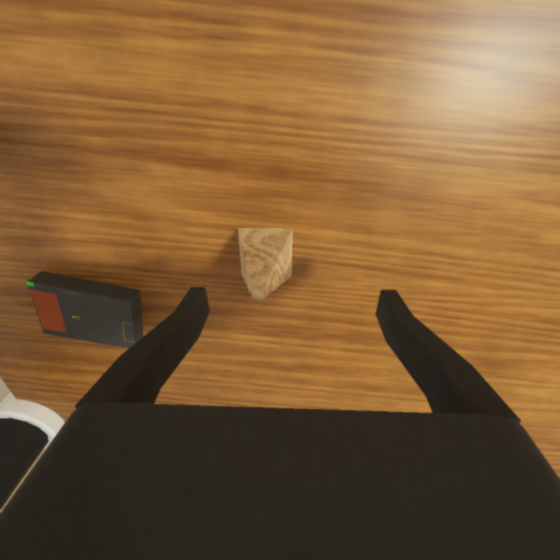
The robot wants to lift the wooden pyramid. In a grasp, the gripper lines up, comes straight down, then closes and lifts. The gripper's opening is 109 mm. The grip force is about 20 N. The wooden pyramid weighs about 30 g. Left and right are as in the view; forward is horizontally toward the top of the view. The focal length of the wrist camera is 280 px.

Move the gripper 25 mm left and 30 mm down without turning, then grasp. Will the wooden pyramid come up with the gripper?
Yes

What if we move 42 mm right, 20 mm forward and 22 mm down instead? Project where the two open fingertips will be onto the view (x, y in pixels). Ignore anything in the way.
(274, 258) and (440, 260)

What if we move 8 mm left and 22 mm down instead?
(205, 281) and (358, 283)

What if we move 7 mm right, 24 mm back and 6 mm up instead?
(221, 333) and (384, 336)

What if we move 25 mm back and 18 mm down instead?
(218, 312) and (365, 315)

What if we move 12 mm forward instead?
(205, 284) and (381, 286)

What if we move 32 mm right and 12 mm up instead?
(254, 313) and (437, 316)

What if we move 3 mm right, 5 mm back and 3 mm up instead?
(211, 309) and (382, 312)
